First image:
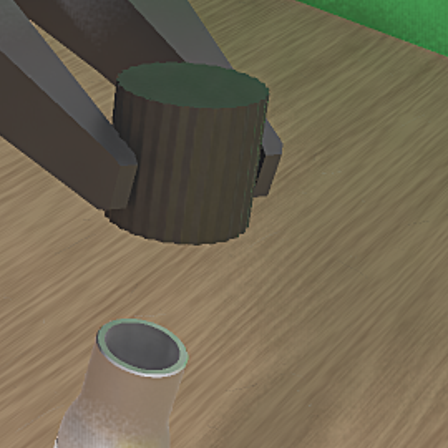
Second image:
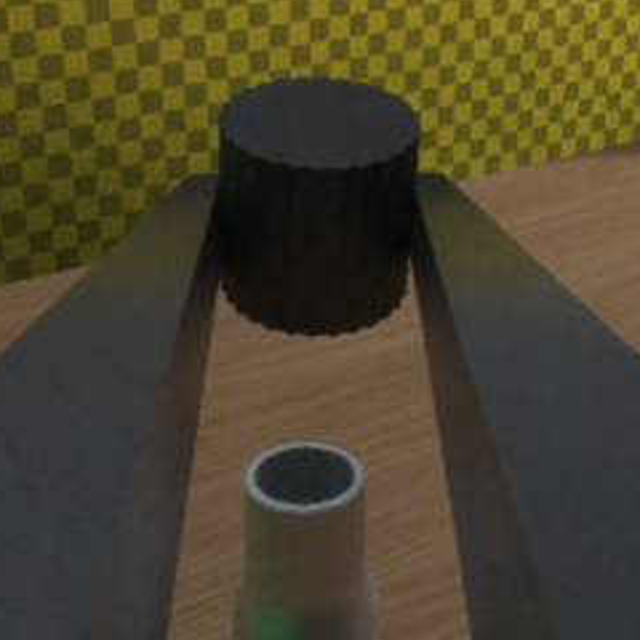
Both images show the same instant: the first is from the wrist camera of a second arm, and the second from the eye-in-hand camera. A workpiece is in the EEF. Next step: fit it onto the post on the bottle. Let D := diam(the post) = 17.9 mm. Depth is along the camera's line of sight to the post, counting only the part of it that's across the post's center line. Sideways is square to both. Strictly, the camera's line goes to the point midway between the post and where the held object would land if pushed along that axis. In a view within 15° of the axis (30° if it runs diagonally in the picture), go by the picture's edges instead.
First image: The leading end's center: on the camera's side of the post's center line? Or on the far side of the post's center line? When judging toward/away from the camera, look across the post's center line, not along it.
Camera's side
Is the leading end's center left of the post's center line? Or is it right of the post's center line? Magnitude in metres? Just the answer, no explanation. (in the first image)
Left, 0.001 m
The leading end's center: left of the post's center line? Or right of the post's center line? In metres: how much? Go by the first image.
Left, 0.001 m
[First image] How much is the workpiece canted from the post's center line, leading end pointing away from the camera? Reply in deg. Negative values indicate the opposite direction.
-7
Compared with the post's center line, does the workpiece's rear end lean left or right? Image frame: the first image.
Left
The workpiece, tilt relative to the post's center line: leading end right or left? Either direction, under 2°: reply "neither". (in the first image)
Right
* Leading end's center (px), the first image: (175, 215)
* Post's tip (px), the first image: (142, 345)
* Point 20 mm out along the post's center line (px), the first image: (167, 261)
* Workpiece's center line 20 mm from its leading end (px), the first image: (188, 109)
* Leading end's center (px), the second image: (313, 279)
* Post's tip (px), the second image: (304, 474)
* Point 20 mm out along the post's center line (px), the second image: (302, 351)
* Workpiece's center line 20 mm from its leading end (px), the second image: (318, 151)
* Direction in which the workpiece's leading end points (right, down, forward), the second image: [-0.04, 0.87, 0.50]
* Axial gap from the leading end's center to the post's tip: 0.031 m
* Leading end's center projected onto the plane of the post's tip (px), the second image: (315, 473)
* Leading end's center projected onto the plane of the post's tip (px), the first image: (135, 347)
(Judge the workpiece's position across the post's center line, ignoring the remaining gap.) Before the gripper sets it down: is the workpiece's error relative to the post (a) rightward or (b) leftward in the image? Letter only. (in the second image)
a
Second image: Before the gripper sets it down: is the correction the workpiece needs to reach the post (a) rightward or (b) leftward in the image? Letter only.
b
